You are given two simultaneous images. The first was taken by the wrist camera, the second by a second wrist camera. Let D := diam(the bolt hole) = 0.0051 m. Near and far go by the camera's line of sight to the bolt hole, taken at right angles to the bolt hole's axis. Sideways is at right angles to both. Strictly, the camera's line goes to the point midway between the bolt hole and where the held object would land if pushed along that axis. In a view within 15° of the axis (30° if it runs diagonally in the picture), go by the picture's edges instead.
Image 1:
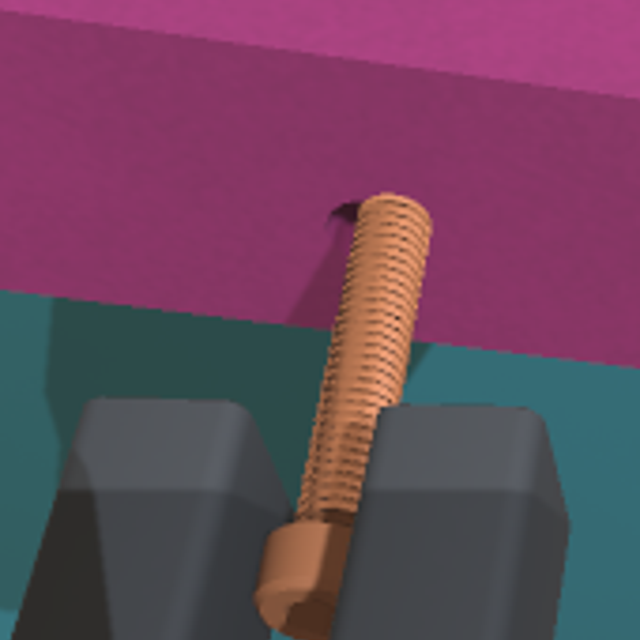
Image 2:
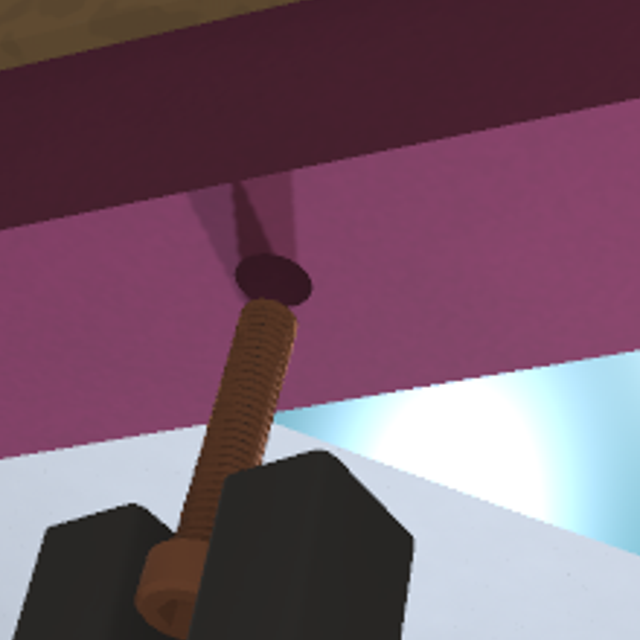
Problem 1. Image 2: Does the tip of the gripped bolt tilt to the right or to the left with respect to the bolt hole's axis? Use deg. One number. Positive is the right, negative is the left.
2.9
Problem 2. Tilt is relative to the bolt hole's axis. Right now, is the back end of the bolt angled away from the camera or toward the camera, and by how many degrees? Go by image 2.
Toward the camera, 2.0 degrees
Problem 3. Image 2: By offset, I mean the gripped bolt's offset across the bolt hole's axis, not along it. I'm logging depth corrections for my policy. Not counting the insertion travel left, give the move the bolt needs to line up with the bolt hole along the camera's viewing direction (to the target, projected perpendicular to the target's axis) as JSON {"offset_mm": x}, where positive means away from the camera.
{"offset_mm": -2.8}
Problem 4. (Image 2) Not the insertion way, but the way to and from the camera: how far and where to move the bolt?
2.8 mm closer to the camera
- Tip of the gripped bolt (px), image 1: [395, 217]
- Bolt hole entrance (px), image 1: [373, 234]
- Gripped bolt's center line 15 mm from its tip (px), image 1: [352, 444]
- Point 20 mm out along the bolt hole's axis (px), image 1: [302, 526]
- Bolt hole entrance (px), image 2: [273, 281]
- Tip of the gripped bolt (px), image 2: [269, 318]
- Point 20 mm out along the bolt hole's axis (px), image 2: [224, 522]
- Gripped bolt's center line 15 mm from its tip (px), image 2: [223, 486]
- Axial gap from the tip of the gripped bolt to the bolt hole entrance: 0.8 mm
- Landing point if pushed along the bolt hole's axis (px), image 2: [271, 309]
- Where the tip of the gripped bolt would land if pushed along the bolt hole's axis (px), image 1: [397, 206]
